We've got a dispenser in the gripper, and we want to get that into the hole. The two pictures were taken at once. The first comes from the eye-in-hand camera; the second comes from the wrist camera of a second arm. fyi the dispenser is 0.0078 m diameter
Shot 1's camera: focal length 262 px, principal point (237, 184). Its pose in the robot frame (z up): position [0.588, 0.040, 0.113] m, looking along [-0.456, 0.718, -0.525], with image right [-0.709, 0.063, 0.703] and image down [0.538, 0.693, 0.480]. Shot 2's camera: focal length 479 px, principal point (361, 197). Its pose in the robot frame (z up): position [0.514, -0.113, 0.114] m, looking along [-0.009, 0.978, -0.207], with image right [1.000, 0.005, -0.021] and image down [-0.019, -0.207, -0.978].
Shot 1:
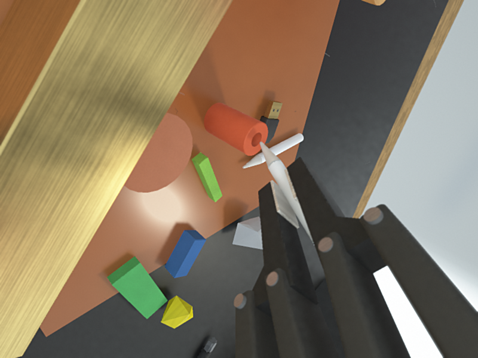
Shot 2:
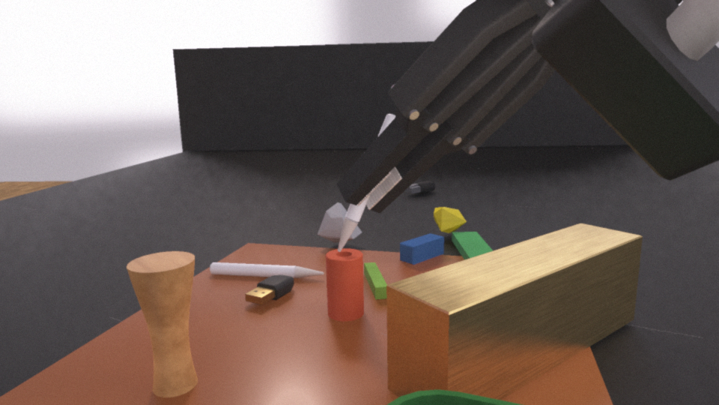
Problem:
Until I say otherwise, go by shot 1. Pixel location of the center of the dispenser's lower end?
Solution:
(260, 142)

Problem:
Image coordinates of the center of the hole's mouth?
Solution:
(256, 139)

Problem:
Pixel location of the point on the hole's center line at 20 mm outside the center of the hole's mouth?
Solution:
(285, 155)

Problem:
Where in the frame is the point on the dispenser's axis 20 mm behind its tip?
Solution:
(276, 167)

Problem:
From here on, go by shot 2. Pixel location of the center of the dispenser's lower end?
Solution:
(338, 251)

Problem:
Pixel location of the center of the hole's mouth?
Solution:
(344, 254)

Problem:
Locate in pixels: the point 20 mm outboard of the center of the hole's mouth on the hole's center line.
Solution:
(343, 217)

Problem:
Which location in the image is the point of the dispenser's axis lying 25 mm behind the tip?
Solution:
(356, 208)

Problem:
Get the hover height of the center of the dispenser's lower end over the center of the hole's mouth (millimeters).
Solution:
0 mm

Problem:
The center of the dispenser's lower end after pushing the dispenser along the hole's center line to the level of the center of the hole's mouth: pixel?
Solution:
(338, 252)

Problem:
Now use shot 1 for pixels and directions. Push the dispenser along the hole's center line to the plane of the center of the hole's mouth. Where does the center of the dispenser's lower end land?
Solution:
(260, 142)

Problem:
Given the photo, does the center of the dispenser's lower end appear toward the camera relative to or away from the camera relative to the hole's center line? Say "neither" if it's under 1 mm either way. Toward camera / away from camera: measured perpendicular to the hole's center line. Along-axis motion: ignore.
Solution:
away

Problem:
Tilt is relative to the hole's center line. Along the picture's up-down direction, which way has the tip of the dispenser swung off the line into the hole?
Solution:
Upward

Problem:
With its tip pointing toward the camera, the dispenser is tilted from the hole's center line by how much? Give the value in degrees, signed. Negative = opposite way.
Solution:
-11

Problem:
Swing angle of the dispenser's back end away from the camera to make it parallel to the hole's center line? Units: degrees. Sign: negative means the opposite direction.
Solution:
11

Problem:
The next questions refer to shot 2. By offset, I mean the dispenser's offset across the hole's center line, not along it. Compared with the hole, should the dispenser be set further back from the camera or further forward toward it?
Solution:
Further forward

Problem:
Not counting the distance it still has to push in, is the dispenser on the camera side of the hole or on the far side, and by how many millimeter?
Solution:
On the far side, 4 mm.

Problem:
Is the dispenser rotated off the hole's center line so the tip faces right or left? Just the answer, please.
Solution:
left
